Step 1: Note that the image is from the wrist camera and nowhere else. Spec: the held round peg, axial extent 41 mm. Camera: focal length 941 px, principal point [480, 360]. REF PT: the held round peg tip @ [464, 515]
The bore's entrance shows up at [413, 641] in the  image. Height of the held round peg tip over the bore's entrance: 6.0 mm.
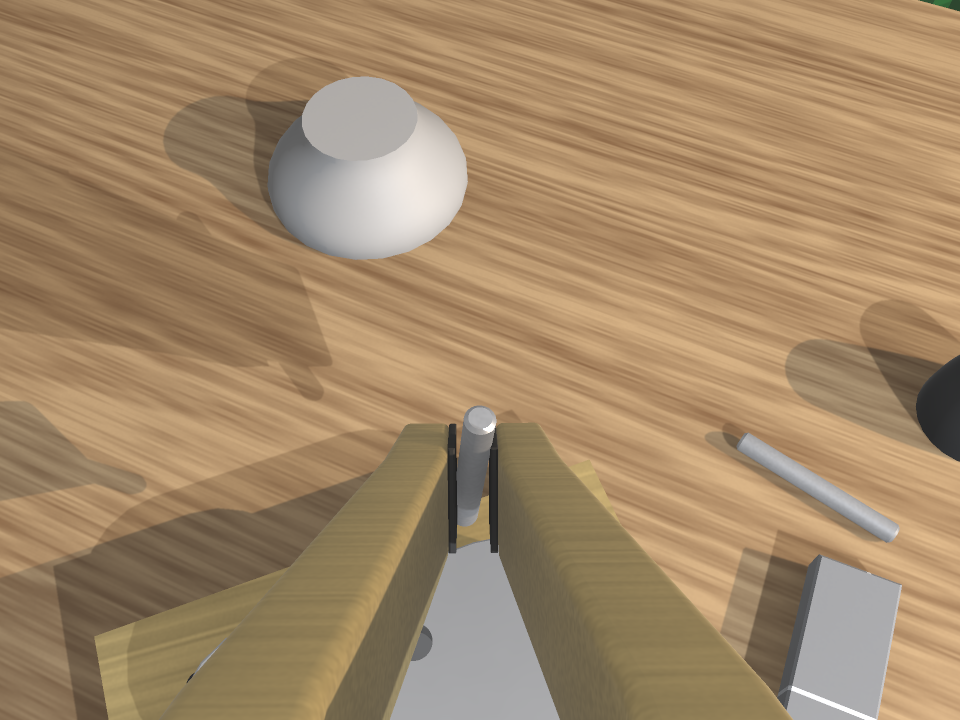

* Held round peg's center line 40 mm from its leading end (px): [479, 422]
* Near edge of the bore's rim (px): [415, 660]
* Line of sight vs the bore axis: 14°
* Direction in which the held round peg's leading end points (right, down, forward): [-0.07, 0.50, 0.86]
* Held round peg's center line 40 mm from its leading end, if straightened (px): [461, 421]
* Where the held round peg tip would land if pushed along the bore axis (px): [464, 526]
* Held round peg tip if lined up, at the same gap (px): [411, 633]

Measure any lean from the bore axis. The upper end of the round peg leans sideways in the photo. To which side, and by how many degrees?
Right, 4°

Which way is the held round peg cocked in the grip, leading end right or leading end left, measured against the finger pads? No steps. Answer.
Left

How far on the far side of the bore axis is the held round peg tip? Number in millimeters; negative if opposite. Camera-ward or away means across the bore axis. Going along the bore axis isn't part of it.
21.2

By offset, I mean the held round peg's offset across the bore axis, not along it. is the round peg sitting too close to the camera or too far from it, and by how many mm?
too far from the camera, 21.2 mm

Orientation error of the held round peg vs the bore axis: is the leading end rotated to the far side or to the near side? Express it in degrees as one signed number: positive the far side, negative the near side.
1

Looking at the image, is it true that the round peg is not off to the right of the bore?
No

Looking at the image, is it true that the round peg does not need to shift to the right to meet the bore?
Yes
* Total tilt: 4°
